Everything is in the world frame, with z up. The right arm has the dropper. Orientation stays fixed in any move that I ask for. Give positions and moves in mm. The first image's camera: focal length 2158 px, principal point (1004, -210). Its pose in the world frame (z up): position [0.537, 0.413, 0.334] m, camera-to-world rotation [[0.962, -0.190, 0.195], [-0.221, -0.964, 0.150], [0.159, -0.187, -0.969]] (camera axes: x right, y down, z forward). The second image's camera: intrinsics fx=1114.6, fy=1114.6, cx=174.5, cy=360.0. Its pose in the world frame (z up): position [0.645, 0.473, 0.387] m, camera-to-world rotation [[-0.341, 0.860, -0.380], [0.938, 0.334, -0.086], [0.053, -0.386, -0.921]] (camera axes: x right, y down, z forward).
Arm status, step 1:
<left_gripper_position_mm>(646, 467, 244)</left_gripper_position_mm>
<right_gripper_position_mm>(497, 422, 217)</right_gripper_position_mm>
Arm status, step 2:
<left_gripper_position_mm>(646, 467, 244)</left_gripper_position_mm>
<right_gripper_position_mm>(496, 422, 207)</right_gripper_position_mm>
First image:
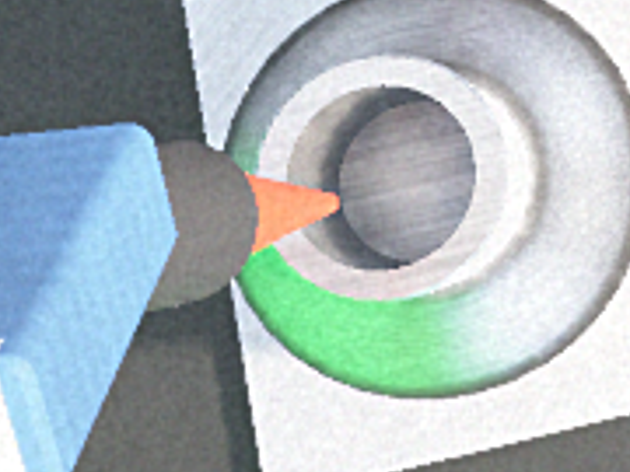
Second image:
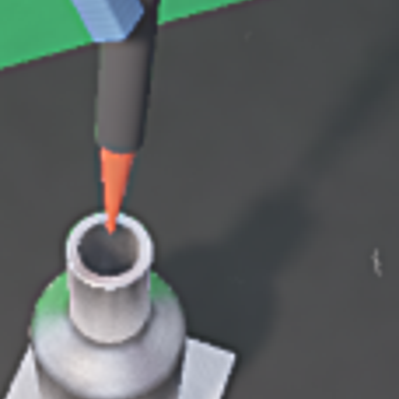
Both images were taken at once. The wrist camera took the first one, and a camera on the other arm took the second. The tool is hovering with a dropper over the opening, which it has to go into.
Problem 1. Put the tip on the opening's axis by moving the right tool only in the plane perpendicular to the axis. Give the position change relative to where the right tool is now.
(5, 1, 0)

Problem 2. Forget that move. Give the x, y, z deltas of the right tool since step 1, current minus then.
(-1, 0, -10)

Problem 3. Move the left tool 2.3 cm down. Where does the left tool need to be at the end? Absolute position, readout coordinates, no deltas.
(646, 467, 221)
